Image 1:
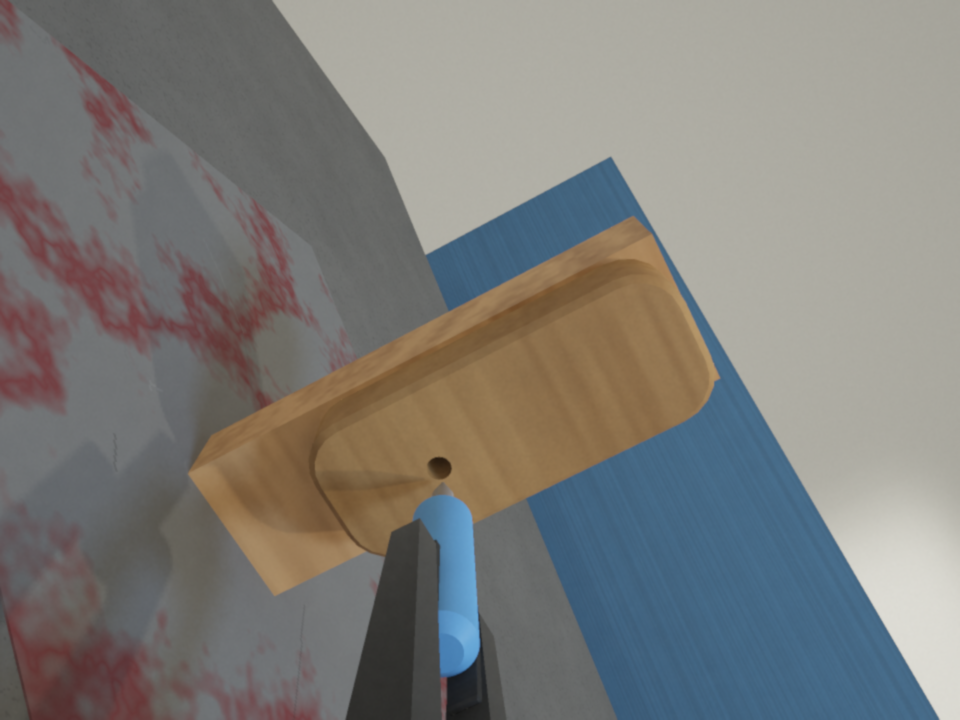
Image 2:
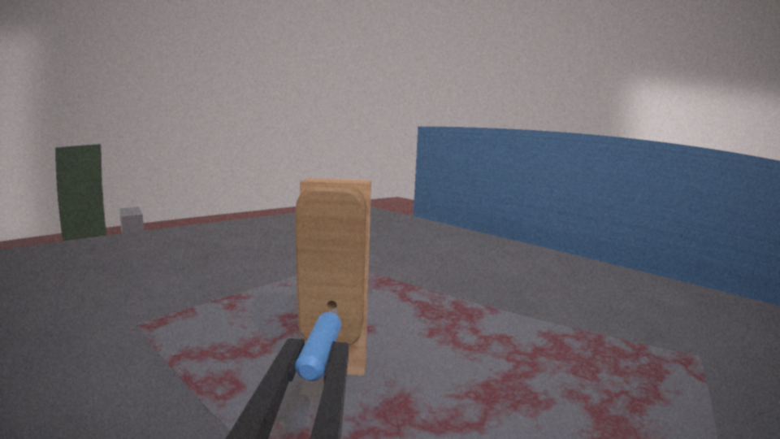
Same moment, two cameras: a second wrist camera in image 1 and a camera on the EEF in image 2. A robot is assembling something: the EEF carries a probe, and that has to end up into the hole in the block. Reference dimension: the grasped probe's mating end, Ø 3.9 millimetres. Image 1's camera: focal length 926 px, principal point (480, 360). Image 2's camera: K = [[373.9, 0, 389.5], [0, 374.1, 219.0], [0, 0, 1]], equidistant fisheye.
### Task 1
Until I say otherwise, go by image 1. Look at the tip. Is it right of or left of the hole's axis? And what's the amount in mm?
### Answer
Right, 0.7 mm
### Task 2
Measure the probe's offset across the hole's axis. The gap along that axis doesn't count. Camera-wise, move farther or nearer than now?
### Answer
Nearer
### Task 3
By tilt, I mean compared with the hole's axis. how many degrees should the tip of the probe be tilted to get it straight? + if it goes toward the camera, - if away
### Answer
+3°
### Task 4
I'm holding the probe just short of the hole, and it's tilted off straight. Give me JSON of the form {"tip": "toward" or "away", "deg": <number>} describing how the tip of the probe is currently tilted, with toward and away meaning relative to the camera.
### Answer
{"tip": "away", "deg": 3}
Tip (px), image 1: (442, 483)
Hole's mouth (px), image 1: (439, 468)
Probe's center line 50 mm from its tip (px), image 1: (441, 642)
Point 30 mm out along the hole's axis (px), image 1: (435, 554)
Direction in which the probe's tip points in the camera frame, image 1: [-0.03, -0.28, 0.96]
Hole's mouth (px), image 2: (331, 305)
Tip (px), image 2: (335, 308)
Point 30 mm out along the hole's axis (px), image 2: (320, 338)
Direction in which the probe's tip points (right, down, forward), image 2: [0.03, -0.17, 0.98]
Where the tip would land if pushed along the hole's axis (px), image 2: (336, 306)
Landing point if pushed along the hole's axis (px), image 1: (442, 478)
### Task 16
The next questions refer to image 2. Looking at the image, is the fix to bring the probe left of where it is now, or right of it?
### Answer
The fix is to bring it left.
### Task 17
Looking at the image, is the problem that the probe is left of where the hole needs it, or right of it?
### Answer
It's right of it.
